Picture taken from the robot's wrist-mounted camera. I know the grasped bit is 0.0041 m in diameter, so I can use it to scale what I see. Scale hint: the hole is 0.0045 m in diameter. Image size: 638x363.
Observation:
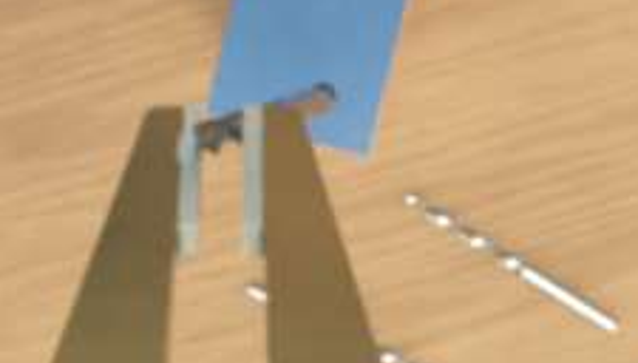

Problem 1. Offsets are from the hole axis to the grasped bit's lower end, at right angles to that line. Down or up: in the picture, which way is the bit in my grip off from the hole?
up

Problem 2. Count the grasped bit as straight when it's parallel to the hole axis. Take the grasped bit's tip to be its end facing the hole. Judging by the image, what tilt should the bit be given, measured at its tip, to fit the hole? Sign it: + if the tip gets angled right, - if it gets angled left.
-12°

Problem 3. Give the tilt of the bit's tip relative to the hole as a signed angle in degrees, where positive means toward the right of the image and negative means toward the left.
+12°

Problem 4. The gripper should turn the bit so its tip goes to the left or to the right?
So the tip goes to the left.
